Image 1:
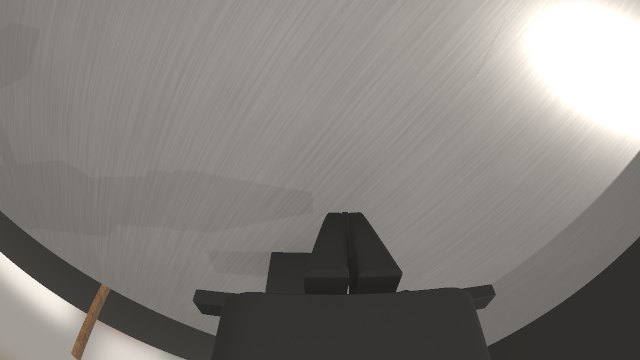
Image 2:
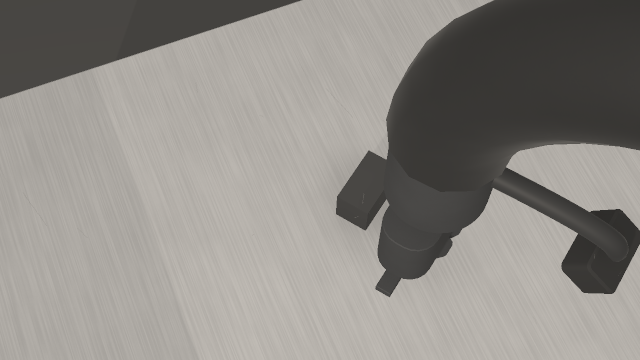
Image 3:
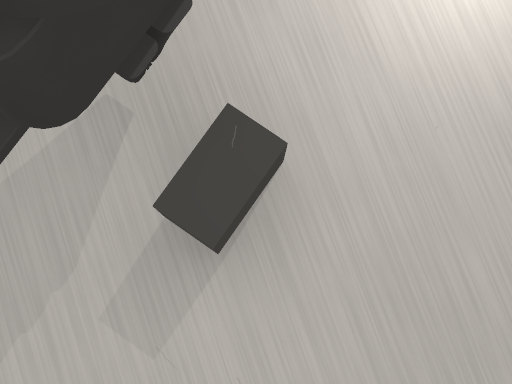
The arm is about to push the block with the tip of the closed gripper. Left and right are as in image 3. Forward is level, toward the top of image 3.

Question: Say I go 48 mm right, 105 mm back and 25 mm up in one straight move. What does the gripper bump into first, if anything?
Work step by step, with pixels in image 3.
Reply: Path of the gripper's tip: (134, 56) to (265, 353)
Height above the table: 15 mm to 40 mm
After 40 mm, a finger hits the block at (178, 171).
Answer: The block
